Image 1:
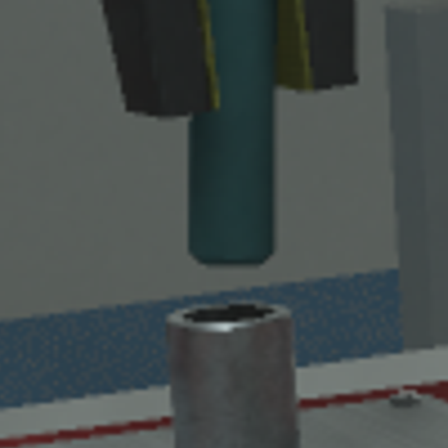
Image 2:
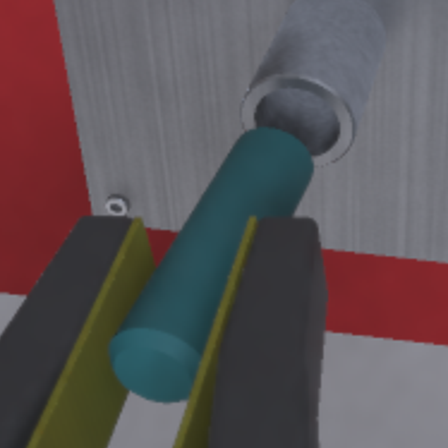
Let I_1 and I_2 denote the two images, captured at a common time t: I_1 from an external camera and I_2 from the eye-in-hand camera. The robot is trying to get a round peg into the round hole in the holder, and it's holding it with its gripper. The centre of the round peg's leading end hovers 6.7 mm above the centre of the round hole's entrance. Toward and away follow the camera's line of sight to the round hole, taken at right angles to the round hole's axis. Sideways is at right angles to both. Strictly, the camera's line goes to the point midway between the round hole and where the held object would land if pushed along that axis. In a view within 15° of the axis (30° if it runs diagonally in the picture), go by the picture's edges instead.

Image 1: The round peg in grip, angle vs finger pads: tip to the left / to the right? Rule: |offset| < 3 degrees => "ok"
left
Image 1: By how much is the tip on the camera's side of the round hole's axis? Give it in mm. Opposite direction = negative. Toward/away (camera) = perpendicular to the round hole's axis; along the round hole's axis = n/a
-1.0
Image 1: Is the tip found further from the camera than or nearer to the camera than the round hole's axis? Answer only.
further
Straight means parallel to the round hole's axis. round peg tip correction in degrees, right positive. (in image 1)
4.1
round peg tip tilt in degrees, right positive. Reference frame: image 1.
-4.1
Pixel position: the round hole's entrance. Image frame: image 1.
[228, 314]
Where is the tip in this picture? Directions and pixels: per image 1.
[231, 262]
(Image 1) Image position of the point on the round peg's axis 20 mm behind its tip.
[232, 111]
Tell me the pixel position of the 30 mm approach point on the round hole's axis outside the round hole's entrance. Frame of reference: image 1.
[213, 88]
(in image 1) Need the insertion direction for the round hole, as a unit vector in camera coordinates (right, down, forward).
[0.05, 0.97, 0.25]
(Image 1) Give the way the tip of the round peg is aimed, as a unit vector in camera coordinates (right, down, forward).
[-0.02, 0.97, 0.23]
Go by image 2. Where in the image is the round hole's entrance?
[297, 123]
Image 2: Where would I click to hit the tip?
[276, 155]
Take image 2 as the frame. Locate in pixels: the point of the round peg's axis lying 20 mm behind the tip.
[221, 254]
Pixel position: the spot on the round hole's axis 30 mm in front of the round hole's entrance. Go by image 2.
[233, 273]
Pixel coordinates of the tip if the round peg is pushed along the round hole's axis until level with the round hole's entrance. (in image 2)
[289, 126]
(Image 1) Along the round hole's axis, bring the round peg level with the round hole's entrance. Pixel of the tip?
[234, 312]
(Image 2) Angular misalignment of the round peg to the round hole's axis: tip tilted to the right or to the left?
right
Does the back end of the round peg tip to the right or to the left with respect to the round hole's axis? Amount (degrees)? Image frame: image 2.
4.0 degrees left
